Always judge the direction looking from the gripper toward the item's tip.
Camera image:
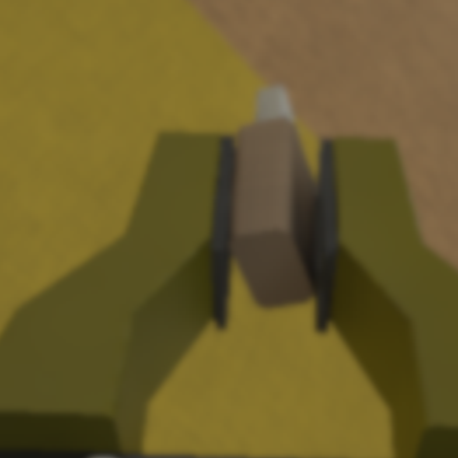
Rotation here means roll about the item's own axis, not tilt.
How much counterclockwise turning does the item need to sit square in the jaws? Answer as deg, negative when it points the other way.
-17
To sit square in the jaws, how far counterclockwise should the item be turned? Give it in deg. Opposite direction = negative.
-17
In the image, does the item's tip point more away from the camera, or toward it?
Away
